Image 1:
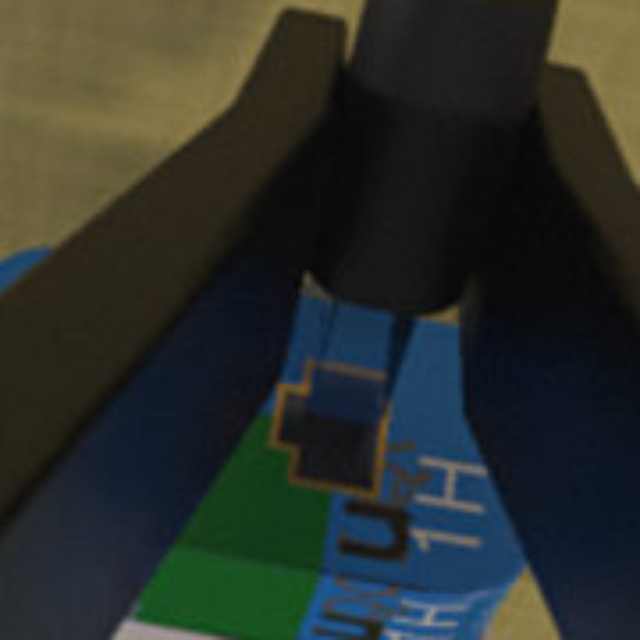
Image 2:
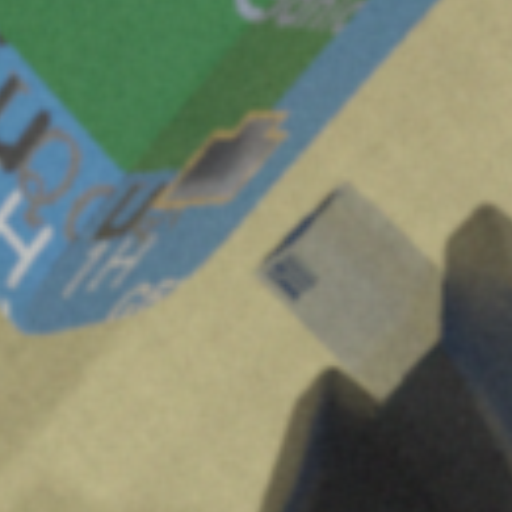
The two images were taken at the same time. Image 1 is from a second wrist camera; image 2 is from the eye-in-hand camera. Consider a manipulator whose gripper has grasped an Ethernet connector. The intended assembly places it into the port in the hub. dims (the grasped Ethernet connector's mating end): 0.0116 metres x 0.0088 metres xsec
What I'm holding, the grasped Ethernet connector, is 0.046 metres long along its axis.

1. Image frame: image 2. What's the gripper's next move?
Swing the Ethernet connector's back end 3° to the left and 11° nearer to the camera, pivoting on its leading end. Move the Ethernet connector 1.2 mm to the left and 0.6 mm nearer to the camera. Then push it straight in.
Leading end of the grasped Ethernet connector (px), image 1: (349, 373)
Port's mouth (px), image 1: (341, 427)
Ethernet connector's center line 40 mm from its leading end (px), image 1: (457, 18)
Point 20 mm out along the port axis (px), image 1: (381, 315)
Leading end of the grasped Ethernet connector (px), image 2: (297, 231)
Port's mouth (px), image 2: (222, 168)
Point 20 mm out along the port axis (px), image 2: (379, 340)
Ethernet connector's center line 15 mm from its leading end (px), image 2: (426, 356)
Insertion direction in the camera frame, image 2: [-0.67, -0.73, 0.14]
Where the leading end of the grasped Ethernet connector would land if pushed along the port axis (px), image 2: (233, 160)
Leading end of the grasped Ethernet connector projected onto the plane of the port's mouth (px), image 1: (334, 417)
